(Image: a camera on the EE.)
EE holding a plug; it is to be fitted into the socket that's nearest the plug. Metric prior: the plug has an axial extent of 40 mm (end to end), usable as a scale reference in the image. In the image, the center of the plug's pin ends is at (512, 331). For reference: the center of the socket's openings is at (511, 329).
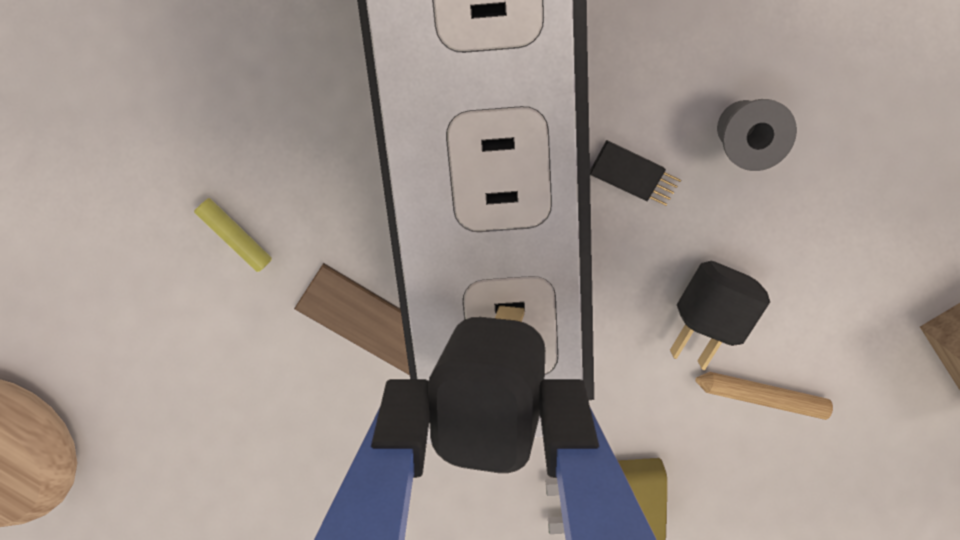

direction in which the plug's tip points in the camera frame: [0.21, -0.41, 0.89]
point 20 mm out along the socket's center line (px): (514, 371)
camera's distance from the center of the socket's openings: 17.9 cm
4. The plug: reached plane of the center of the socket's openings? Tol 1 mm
yes
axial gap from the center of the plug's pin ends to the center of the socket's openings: 0.9 mm
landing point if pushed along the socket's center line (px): (511, 329)
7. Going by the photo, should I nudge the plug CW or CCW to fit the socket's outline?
Nudge it 4° CCW.
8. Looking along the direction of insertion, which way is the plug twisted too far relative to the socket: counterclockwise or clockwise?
clockwise
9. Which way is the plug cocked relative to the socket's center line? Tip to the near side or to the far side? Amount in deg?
1 degree to the near side
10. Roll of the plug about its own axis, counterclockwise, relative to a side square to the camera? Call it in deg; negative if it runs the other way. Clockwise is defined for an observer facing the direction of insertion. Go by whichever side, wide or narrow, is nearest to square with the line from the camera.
17
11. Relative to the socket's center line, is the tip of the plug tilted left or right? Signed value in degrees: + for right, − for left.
12
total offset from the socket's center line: 0.2 mm
